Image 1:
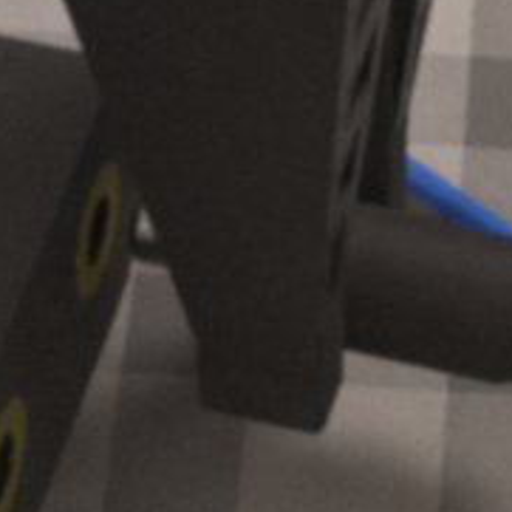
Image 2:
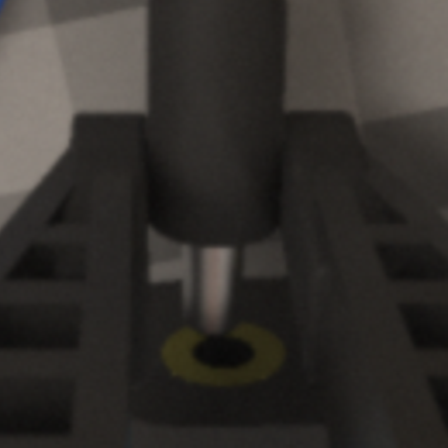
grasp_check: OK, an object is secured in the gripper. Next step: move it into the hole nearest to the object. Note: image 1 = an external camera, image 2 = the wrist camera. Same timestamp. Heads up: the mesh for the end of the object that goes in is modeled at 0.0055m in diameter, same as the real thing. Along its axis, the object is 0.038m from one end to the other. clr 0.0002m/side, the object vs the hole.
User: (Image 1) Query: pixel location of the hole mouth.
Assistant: (97,230)
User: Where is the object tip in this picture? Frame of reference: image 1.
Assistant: (135,227)
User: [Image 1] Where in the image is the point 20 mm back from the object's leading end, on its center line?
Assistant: (376,281)
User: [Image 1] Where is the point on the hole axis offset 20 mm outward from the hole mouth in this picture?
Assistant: (339,280)
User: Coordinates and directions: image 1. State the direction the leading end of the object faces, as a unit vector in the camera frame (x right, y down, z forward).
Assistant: [-0.96, -0.22, 0.14]
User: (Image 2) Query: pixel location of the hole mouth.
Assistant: (223,352)
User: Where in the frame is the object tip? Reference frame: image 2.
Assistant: (212,326)
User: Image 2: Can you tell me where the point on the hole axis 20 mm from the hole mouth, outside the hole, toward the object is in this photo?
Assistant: (222,153)
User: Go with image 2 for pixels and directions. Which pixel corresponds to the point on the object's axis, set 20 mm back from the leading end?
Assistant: (215,123)
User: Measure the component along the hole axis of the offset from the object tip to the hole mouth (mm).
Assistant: 2.9
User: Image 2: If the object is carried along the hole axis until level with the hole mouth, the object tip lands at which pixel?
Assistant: (212,353)
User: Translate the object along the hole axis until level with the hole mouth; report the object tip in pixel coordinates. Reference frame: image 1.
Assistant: (101,220)
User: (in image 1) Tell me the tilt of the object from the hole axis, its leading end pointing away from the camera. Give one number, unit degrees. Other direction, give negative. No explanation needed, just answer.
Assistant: 1
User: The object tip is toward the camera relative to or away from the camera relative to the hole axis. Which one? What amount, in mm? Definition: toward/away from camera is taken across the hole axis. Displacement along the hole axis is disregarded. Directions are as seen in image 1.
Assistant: 0.5 mm away
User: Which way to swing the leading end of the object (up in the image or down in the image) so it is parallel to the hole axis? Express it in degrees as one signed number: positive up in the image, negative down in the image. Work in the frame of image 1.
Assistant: -1
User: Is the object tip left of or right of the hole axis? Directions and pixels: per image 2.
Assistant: Left
